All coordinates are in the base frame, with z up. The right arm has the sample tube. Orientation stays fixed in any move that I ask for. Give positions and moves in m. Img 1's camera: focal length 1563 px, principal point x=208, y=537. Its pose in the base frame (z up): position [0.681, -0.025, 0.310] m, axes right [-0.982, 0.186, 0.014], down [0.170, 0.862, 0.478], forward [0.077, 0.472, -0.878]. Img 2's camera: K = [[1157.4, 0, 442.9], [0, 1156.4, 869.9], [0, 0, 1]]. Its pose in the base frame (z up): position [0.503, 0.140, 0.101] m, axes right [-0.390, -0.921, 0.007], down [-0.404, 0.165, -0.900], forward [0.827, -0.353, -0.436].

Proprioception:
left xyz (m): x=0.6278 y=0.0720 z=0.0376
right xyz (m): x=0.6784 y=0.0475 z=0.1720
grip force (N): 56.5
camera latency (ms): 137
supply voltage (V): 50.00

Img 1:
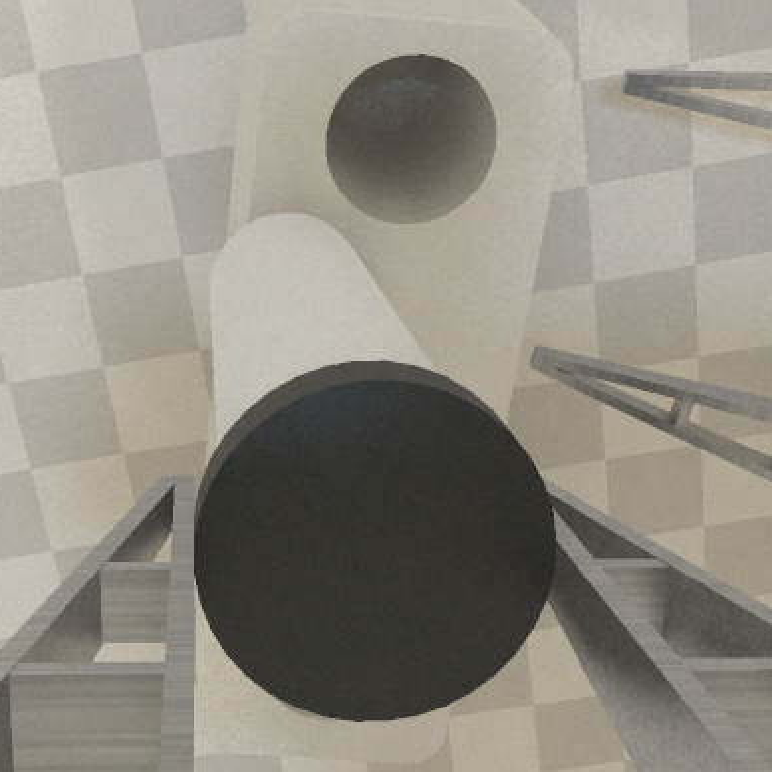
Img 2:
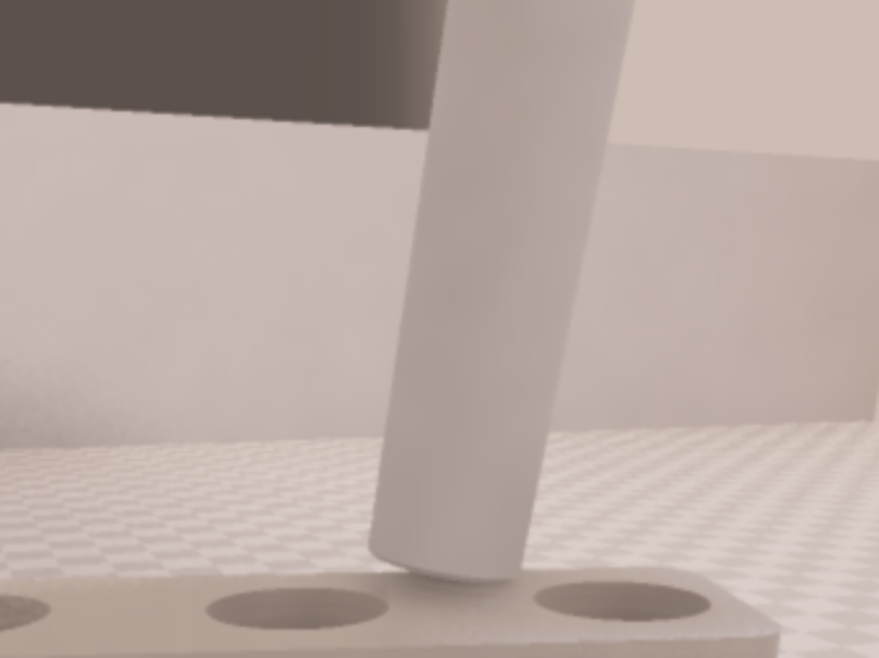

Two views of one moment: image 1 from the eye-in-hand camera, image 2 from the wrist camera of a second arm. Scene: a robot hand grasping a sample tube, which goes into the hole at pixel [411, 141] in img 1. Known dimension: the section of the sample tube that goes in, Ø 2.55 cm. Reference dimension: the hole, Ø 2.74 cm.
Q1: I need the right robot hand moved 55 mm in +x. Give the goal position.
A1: x=0.7334 y=0.0475 z=0.1720
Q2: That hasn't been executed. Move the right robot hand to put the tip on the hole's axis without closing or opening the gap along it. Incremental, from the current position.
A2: x=-0.0236 y=-0.0199 z=0.0000
